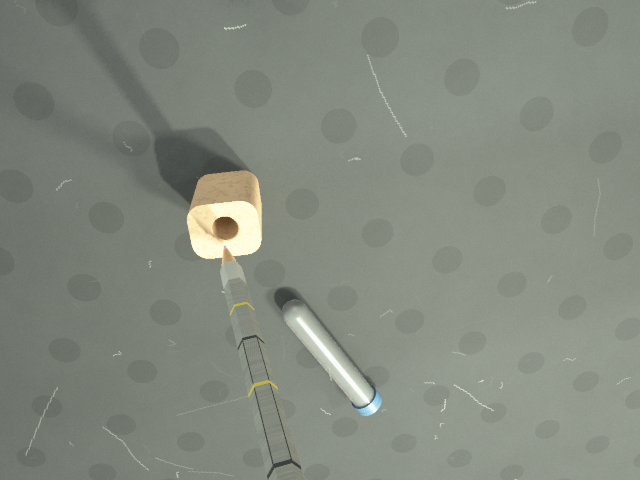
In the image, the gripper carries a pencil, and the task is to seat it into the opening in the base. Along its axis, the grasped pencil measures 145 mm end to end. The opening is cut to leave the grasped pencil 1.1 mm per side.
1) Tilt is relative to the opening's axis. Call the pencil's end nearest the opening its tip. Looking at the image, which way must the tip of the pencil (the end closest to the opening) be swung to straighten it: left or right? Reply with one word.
right

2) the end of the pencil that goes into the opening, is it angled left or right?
left

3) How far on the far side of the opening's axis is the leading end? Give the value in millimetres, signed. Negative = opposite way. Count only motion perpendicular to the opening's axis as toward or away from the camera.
7.5

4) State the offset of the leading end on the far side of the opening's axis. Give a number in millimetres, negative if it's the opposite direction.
7.5

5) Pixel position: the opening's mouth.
[225, 228]

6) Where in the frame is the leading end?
[224, 246]

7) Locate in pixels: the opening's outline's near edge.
[226, 216]

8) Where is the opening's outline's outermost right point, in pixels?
[238, 230]

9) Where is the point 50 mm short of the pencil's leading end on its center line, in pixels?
[243, 315]

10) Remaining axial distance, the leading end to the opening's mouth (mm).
2.0 mm

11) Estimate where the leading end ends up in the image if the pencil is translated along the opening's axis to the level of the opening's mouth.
[225, 244]

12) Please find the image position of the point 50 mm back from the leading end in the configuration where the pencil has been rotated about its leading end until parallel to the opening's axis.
[216, 310]

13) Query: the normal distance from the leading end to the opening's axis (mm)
7.6 mm
